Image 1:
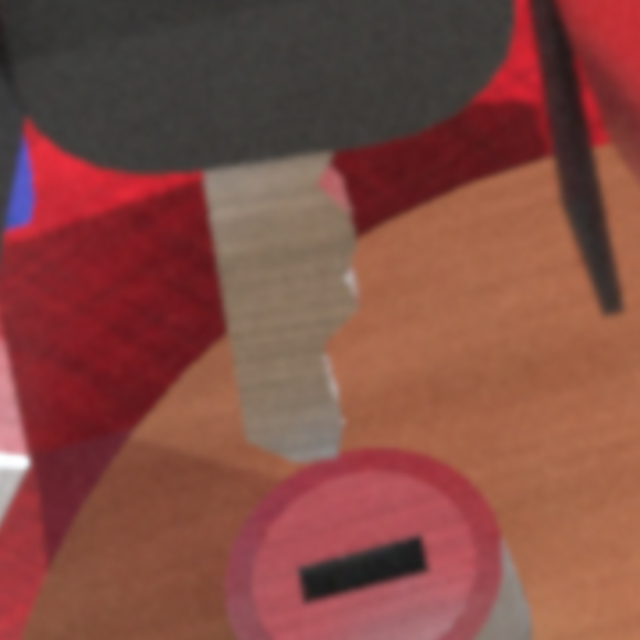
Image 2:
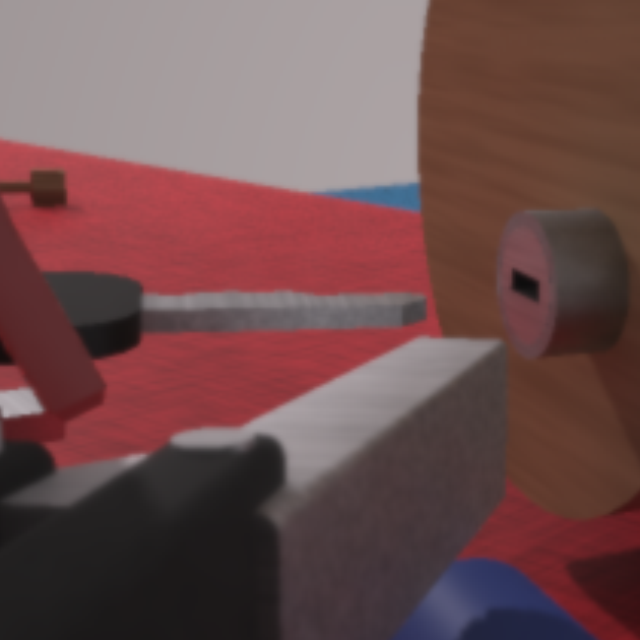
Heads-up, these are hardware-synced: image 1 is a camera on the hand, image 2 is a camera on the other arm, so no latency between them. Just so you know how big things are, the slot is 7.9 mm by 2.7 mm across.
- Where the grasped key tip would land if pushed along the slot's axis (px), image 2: (524, 299)
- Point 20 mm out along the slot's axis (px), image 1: (281, 388)
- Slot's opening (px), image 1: (362, 569)
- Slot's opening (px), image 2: (525, 285)
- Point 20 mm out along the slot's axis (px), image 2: (348, 296)
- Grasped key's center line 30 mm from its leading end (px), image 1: (271, 104)
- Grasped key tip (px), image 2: (424, 306)
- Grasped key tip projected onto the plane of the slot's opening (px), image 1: (359, 544)

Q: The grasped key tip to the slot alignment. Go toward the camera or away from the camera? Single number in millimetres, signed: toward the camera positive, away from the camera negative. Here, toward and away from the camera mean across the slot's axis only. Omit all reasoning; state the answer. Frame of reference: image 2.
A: 0.5
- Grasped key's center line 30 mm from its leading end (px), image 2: (116, 312)
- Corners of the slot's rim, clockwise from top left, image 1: (296, 567), (421, 534), (430, 571), (303, 605)

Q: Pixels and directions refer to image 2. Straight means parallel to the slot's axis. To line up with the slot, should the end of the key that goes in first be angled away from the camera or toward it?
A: away

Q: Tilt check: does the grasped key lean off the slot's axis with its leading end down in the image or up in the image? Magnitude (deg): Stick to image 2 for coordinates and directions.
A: Down, 3 deg
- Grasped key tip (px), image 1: (313, 442)
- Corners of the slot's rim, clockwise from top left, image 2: (512, 267), (539, 280), (539, 303), (511, 289)

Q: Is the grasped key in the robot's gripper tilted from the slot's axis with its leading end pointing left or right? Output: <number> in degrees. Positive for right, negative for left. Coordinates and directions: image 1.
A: -9

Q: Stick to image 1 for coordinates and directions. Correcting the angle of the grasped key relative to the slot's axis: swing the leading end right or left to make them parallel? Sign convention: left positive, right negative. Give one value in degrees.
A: -9
